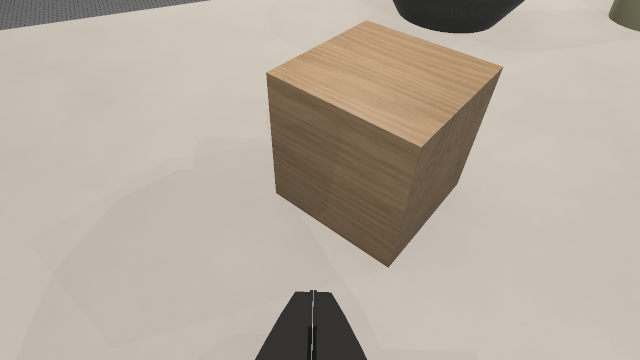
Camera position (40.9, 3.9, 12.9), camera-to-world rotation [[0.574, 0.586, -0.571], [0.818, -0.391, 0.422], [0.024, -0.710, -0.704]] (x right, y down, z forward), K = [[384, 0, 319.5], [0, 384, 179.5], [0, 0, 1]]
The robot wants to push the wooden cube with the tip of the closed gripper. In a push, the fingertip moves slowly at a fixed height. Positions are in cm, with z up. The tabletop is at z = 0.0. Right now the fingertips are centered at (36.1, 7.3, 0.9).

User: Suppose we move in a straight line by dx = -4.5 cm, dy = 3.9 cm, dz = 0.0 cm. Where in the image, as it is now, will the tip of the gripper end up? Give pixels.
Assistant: (327, 185)

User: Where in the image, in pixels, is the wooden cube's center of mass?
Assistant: (376, 137)

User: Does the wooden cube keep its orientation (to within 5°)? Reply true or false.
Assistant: false

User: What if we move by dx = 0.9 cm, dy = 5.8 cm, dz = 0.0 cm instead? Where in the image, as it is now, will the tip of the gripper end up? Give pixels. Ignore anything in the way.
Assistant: (453, 250)

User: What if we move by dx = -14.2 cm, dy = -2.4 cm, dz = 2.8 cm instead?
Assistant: (99, 73)

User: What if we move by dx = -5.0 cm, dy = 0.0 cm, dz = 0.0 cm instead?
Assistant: (243, 216)

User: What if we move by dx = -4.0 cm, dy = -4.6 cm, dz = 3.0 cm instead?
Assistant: (100, 242)
